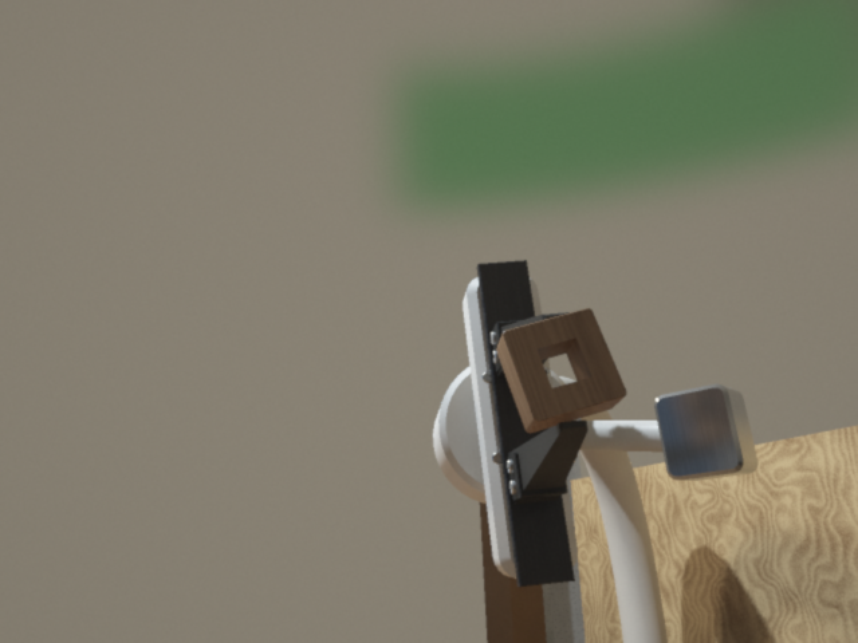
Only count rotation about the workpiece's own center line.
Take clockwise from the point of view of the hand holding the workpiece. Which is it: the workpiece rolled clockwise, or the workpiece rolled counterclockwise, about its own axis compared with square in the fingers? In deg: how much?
clockwise, 11°
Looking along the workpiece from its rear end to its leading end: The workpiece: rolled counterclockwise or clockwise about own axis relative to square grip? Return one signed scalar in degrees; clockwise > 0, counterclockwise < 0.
+11
